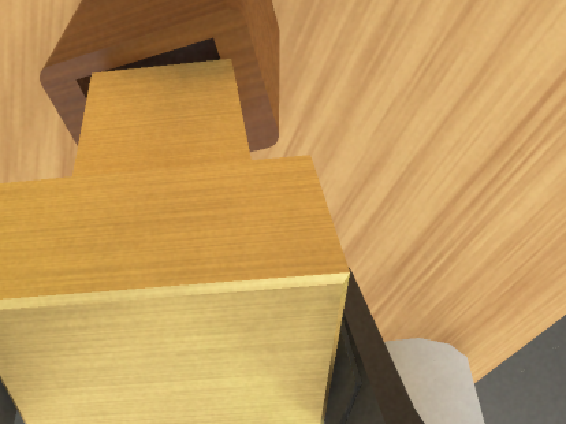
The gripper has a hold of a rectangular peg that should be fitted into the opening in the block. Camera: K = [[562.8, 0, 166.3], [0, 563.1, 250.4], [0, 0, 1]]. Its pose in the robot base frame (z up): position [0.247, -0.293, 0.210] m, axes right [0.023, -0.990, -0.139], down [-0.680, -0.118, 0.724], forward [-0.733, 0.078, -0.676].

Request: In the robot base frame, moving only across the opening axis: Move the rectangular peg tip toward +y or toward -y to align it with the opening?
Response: +y
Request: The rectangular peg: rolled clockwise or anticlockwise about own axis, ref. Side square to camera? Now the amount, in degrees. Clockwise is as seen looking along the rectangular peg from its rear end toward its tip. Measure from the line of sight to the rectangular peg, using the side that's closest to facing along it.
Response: anticlockwise, 6°
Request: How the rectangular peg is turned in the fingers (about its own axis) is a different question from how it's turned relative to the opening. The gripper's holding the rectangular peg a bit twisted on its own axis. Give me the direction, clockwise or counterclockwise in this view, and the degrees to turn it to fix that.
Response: Clockwise, 6°
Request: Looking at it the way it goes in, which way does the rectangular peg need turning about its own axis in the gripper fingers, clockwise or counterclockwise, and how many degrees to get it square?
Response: 6° clockwise
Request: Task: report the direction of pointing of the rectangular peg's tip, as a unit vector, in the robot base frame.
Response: [-0.06, 0.14, -0.99]
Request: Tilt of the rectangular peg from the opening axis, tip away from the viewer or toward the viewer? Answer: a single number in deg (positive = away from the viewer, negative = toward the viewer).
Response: 5
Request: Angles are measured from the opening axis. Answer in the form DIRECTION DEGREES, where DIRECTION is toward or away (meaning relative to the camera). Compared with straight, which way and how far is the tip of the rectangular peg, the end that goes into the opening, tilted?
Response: away 5
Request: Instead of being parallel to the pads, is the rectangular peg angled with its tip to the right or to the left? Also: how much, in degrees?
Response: 0°
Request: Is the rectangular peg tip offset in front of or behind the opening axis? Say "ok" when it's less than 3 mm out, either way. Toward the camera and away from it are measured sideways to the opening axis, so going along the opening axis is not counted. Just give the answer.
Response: ok
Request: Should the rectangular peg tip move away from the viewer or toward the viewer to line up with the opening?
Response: away
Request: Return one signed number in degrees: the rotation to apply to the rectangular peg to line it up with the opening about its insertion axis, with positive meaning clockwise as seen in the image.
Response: -15
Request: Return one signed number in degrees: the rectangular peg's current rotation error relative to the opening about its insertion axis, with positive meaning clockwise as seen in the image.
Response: 15
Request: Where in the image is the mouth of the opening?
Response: (161, 104)
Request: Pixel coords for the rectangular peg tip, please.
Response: (166, 108)
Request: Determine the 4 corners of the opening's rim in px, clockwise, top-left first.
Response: (75, 79), (213, 37), (244, 129), (118, 159)
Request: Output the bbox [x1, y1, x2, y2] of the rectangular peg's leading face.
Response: [91, 58, 233, 152]
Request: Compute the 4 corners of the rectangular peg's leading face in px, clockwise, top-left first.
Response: (91, 73), (231, 58), (233, 140), (108, 152)
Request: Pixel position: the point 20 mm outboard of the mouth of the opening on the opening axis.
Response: (150, 145)
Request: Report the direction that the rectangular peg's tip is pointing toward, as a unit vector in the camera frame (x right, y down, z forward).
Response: [-0.01, -0.69, 0.72]
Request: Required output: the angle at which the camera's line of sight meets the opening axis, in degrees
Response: 33°
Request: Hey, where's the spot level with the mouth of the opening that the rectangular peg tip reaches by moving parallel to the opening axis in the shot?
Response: (167, 101)
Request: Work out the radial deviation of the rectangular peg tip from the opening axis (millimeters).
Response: 2.3 mm
